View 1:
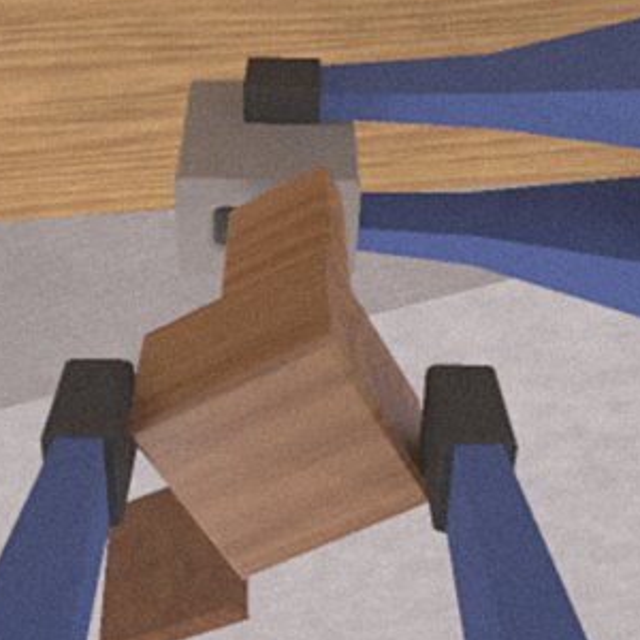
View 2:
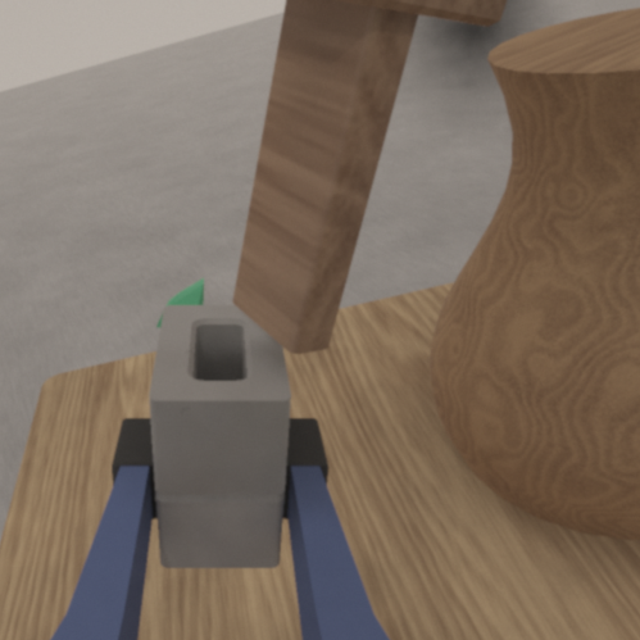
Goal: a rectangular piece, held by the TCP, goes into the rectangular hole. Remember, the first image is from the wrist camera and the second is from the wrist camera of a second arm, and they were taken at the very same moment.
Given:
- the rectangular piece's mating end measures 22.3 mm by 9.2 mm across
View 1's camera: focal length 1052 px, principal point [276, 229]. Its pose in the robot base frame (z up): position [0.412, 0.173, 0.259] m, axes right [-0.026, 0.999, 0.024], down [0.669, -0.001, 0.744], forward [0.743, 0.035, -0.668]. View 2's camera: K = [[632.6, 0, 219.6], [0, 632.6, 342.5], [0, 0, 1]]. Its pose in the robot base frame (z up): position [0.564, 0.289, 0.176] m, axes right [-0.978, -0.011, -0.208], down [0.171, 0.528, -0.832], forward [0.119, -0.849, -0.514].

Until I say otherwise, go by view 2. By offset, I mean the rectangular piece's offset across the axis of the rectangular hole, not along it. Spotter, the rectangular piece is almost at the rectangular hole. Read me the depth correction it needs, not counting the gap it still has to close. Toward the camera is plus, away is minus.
-3.2 mm
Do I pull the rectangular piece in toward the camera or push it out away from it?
Push it out away from the camera, 3.2 mm.
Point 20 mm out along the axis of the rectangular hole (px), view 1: [265, 288]
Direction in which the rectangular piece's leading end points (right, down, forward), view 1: [0.01, -0.46, 0.89]
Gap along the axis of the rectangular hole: 0.75 cm
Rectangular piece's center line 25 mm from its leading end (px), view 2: [306, 198]
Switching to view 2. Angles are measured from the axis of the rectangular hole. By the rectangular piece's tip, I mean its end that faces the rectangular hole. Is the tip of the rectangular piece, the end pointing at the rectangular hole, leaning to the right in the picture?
No
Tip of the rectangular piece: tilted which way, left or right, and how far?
8.6° to the left
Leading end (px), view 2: [278, 323]
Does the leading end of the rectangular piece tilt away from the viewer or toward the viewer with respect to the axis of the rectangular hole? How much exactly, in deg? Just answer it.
0.6 deg toward
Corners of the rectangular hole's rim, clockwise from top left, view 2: [196, 320], [243, 320], [247, 377], [192, 377]
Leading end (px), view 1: [285, 206]
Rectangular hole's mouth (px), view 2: [220, 346]
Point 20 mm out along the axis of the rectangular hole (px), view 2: [220, 255]
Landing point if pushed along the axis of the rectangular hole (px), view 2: [276, 356]
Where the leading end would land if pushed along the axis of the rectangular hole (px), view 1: [285, 185]
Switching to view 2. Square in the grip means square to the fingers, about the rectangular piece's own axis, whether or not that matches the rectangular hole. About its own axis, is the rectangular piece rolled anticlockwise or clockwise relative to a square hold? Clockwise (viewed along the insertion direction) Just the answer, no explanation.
Anticlockwise
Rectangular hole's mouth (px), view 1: [266, 229]
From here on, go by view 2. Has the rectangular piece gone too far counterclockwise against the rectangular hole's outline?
Yes
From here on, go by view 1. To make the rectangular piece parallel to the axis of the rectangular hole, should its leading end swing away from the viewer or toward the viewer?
Toward
